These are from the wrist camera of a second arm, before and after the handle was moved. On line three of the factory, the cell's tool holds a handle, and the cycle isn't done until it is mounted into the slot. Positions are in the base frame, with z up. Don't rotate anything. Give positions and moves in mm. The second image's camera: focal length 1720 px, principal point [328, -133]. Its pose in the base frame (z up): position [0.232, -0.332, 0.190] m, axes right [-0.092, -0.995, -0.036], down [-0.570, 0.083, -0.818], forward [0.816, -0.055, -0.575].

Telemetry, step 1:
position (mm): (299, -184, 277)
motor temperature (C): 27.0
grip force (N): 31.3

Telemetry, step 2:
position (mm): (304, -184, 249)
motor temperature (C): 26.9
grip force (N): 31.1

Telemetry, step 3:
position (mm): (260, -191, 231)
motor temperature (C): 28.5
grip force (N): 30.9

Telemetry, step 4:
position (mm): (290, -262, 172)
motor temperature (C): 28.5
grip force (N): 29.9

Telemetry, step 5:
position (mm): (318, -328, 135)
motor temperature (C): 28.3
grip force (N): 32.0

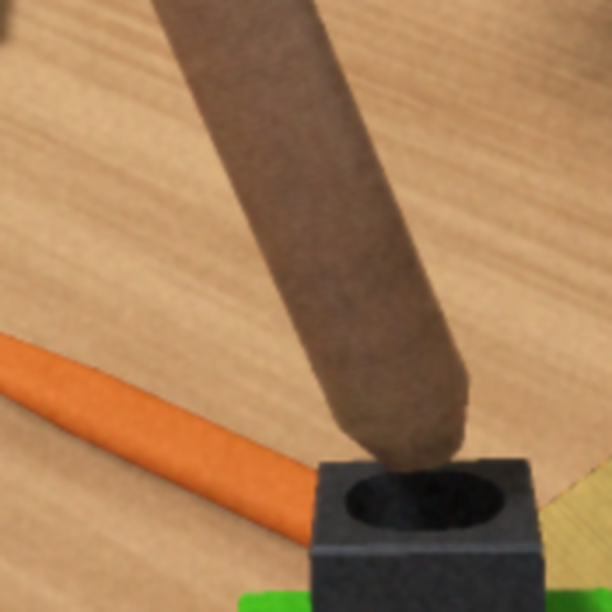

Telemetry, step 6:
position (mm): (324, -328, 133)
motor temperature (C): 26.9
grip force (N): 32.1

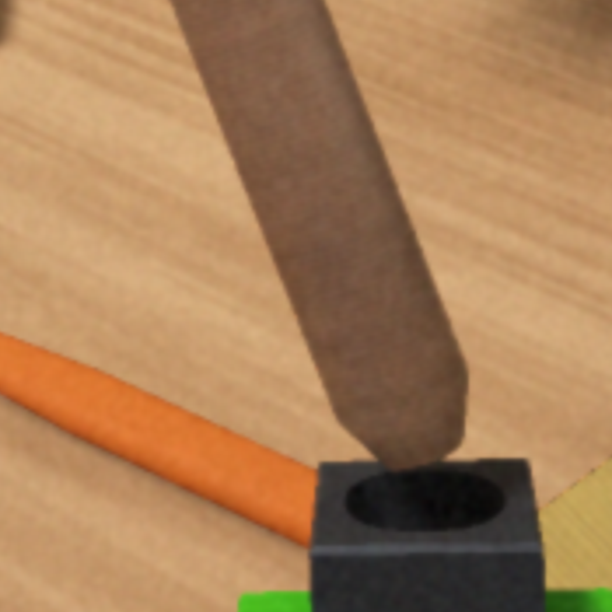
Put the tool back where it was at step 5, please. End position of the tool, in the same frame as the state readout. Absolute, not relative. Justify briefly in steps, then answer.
Now at (324, -328, 133)
Move by (-6, 0, 2)
x: 324 - 6 = 318
y: -328 + 0 = -328
z: 133 + 2 = 135
Answer: (318, -328, 135)

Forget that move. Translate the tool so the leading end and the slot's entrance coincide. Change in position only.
(0, 0, -5)

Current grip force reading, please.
32.1 N
